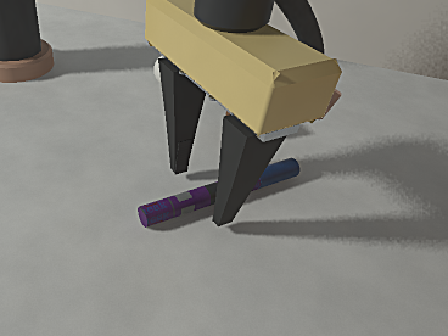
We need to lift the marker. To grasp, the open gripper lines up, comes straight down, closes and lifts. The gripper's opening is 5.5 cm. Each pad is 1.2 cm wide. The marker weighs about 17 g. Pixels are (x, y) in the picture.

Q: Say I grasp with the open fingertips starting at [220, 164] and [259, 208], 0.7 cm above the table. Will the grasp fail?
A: No
